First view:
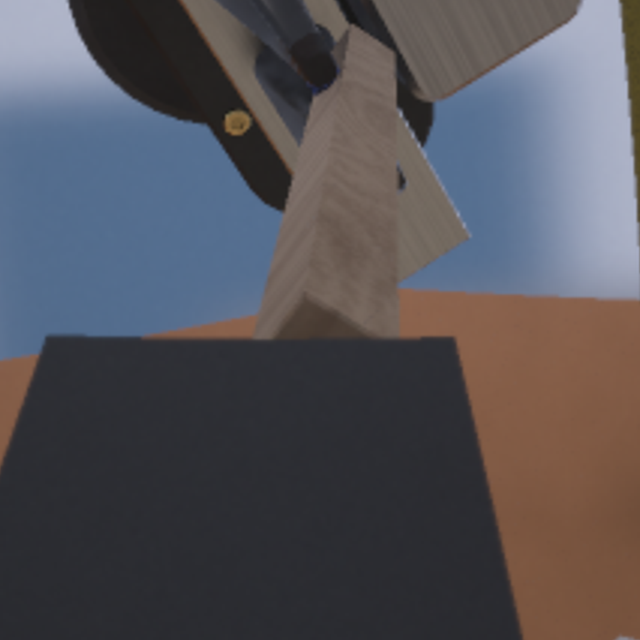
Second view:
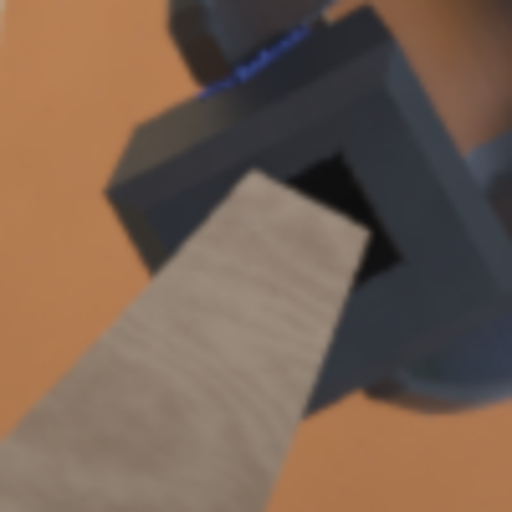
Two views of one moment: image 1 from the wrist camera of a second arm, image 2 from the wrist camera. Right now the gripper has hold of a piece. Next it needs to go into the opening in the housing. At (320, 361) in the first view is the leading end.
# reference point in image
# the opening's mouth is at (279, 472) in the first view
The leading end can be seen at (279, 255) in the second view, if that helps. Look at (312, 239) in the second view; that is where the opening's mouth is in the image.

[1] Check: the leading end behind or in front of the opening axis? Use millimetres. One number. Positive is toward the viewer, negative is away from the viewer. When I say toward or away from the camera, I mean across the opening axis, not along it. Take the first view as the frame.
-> -1

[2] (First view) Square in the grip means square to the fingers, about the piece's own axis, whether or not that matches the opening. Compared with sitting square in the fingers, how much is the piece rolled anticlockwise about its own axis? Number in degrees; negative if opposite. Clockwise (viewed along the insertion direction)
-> -28
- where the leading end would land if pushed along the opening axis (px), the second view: (277, 213)

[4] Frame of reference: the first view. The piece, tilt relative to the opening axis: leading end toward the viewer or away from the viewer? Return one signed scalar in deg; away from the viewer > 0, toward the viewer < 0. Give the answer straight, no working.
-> -5

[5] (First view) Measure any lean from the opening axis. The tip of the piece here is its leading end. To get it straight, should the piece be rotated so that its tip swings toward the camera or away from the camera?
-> Away from the camera
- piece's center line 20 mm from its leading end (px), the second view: (230, 336)
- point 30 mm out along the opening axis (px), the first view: (284, 221)

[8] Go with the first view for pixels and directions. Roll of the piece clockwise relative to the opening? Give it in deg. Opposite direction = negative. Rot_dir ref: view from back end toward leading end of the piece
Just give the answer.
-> -33
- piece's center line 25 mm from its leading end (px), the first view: (338, 216)
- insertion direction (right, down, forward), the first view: [0.03, 0.36, -0.93]
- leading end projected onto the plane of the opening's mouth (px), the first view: (325, 486)

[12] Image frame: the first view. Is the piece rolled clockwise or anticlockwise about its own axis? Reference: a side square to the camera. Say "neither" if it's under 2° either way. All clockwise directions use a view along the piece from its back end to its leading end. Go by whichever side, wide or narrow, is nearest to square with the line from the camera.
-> anticlockwise

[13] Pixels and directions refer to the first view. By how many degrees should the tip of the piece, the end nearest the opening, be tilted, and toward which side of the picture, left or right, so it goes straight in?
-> 5° to the right

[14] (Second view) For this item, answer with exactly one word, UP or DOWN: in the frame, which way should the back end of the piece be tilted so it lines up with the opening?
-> DOWN

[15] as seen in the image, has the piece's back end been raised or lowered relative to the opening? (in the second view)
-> it's been raised.
